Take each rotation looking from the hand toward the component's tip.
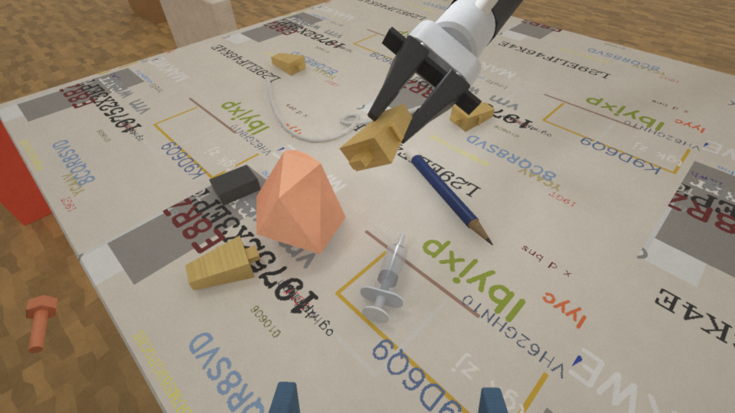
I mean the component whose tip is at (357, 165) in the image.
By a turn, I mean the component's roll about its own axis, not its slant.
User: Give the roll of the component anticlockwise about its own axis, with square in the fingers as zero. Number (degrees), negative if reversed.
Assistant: +26

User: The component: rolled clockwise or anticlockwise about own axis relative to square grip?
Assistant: Anticlockwise
